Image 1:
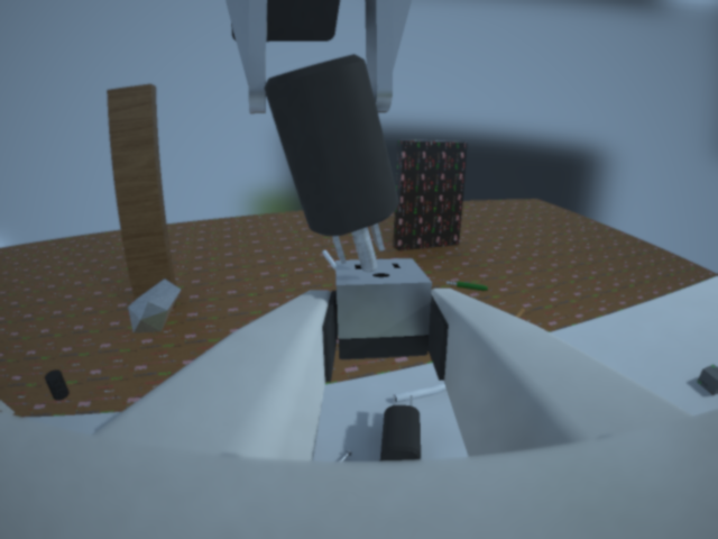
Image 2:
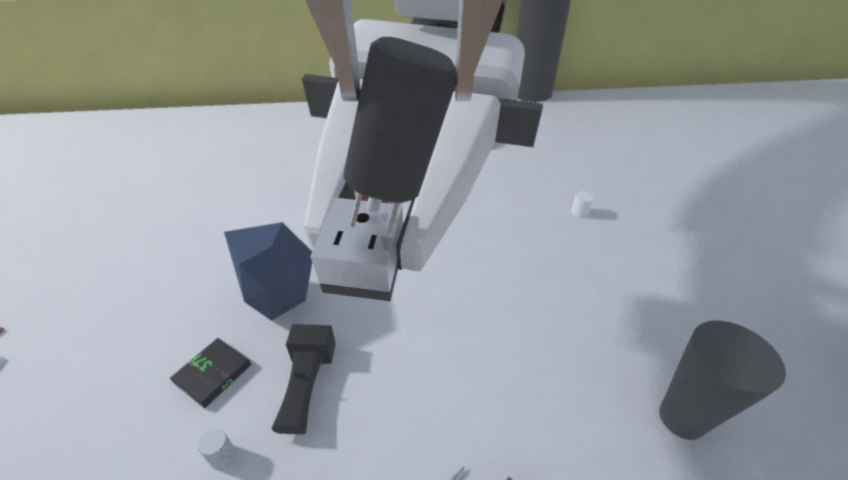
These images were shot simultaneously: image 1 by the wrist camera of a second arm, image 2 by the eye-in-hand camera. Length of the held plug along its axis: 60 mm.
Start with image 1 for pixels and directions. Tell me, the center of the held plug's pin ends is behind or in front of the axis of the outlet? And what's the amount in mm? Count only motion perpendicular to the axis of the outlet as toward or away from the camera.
3.2 mm in front

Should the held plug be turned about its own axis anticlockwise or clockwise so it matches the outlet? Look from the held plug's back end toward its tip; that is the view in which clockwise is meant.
Clockwise

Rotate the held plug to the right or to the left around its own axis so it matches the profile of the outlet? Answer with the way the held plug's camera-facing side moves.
Left

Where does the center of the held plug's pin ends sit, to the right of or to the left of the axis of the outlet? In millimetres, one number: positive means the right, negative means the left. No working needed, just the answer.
-4.3

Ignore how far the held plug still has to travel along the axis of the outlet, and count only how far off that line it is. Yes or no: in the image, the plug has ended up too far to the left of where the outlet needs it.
Yes

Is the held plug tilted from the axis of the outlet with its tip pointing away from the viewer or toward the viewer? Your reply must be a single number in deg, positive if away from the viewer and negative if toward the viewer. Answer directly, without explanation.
16

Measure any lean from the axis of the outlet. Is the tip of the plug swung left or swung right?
It's swung right.

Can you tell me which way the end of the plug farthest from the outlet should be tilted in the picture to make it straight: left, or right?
Right

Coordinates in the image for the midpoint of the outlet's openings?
[379, 270]

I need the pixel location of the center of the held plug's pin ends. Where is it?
[365, 260]

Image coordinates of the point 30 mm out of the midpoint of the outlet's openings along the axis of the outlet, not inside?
[378, 175]

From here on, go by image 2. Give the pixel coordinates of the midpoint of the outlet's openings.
[358, 229]

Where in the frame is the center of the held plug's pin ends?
[371, 218]

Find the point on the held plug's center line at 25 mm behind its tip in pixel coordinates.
[387, 158]

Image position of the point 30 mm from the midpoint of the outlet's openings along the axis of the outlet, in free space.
[347, 167]

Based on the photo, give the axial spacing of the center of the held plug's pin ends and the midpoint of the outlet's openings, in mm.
4.0

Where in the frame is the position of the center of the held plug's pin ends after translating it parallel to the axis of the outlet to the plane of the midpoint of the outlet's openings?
[372, 225]

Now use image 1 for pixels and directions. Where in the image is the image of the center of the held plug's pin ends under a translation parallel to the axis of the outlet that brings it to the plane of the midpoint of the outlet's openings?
[365, 272]

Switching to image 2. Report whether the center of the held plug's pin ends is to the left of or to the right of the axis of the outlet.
Right

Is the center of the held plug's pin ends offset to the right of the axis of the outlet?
Yes

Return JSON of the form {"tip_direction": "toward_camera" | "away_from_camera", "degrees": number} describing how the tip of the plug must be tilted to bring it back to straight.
{"tip_direction": "away_from_camera", "degrees": 9}

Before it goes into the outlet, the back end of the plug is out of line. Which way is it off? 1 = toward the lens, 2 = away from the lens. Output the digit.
2
